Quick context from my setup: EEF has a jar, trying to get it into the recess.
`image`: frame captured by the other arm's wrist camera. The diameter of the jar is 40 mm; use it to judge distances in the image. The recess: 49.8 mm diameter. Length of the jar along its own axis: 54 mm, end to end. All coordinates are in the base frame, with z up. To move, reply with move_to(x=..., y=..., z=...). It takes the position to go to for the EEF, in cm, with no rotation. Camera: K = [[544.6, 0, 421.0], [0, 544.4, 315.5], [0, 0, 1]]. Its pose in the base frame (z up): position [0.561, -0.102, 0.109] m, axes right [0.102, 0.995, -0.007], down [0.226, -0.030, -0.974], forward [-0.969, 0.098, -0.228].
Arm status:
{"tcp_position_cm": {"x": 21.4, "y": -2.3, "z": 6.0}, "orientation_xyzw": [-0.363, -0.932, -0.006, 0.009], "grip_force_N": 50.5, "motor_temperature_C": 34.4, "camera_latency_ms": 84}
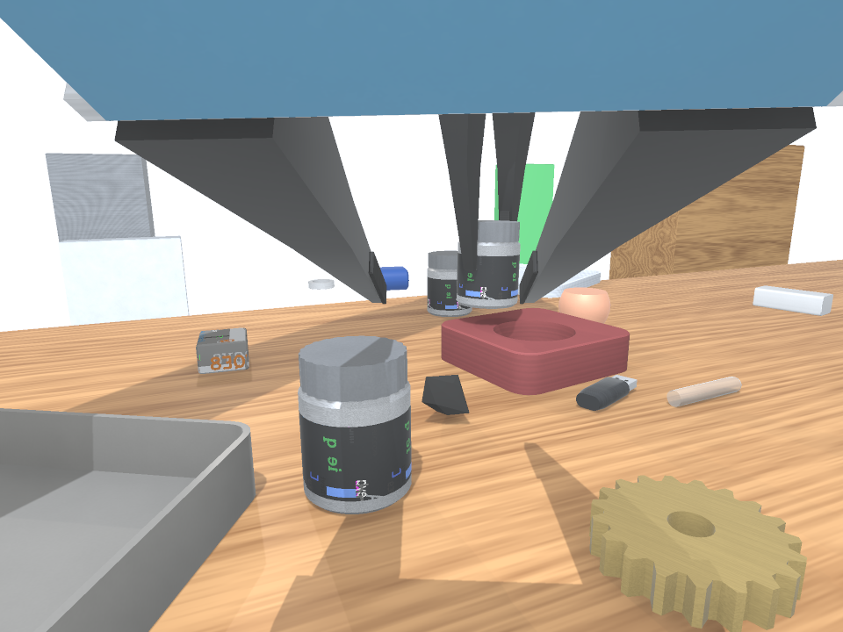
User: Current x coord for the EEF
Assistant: 21.4 cm

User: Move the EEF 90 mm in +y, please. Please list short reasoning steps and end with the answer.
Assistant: Now at {"x": 21.4, "y": -2.3, "z": 6.0}
Move by {"x": 0.0, "y": 9.0, "z": 0.0}
x: 21.4 + 0.0 = 21.4
y: -2.3 + 9.0 = 6.7
z: 6.0 + 0.0 = 6.0
Answer: move_to(x=21.4, y=6.7, z=6.0)

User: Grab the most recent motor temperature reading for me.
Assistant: 34.4 C
